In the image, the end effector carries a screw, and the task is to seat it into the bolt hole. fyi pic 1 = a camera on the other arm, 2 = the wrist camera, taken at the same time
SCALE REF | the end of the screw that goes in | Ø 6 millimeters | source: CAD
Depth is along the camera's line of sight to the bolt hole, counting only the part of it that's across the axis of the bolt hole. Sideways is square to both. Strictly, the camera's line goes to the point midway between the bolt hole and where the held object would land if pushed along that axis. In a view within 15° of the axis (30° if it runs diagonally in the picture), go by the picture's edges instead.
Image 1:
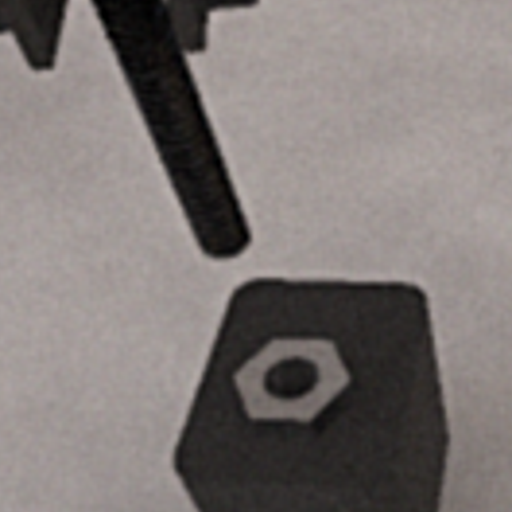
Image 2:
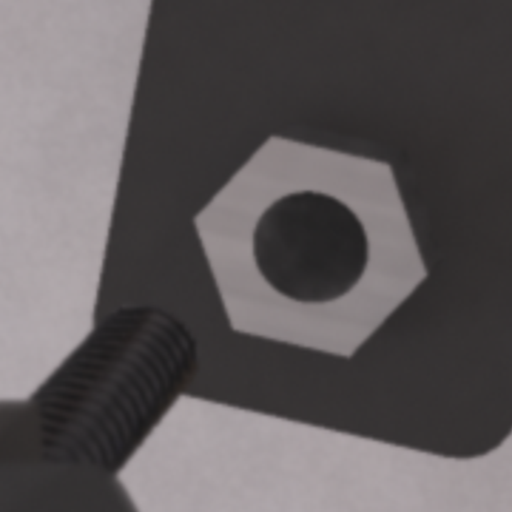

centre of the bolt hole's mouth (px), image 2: (310, 247)
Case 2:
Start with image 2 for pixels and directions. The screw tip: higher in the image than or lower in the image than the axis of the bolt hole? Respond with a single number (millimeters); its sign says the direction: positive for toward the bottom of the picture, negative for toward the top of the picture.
0
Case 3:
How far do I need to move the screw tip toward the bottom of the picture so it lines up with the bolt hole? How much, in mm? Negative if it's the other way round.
0
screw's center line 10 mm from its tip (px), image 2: (76, 433)
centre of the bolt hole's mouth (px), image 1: (291, 378)
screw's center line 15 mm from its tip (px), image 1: (183, 135)
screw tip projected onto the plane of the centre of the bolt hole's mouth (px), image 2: (278, 241)
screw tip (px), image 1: (225, 241)
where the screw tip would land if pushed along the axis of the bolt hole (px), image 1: (275, 378)
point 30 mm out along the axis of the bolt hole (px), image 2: (139, 399)
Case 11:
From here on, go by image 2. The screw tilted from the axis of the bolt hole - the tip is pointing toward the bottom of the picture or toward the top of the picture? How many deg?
6° up
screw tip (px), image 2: (146, 351)
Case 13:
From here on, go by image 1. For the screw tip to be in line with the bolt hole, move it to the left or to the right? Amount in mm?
2 mm right
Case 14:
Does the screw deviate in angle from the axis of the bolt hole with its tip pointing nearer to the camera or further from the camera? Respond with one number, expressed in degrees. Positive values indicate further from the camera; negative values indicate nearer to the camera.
6
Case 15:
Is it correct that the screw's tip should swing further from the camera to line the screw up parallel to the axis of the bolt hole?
no
